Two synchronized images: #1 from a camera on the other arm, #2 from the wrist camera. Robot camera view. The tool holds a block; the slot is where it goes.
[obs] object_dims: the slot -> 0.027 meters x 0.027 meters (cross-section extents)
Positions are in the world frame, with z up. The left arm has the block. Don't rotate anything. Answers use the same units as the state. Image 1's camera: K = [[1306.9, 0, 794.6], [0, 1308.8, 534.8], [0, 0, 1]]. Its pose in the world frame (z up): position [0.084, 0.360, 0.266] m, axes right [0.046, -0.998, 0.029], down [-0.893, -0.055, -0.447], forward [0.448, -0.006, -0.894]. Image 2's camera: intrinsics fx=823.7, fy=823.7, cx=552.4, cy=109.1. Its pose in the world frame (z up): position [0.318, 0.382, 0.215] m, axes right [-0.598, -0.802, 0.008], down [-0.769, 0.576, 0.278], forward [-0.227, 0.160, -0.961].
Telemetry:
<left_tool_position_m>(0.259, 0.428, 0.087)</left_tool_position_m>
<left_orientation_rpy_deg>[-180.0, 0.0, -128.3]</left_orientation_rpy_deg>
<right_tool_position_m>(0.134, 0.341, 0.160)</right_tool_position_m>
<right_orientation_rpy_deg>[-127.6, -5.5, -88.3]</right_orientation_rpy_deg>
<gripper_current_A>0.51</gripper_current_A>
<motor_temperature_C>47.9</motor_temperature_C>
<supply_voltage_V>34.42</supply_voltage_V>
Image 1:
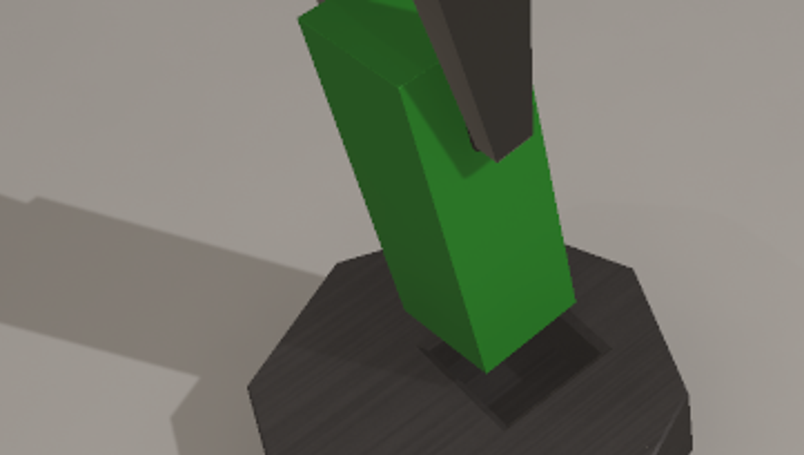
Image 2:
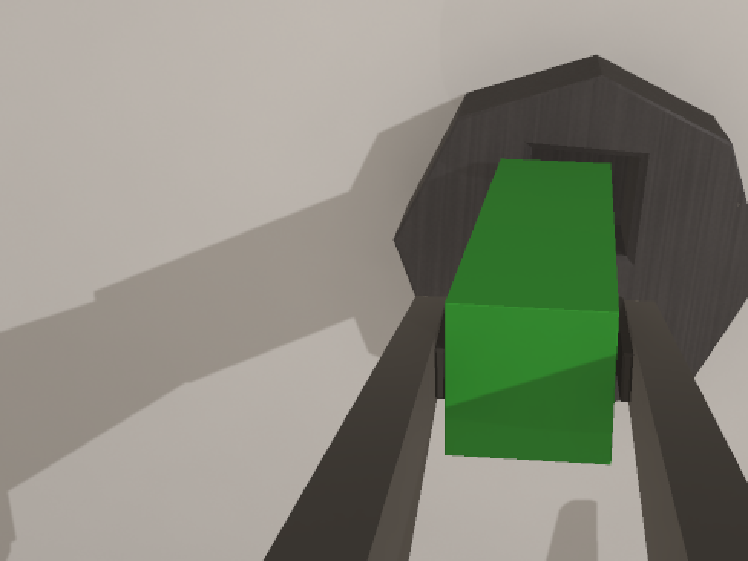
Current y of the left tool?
0.428
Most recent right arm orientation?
[-127.6, -5.5, -88.3]
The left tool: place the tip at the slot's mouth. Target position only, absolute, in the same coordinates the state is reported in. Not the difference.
(0.254, 0.423, 0.079)
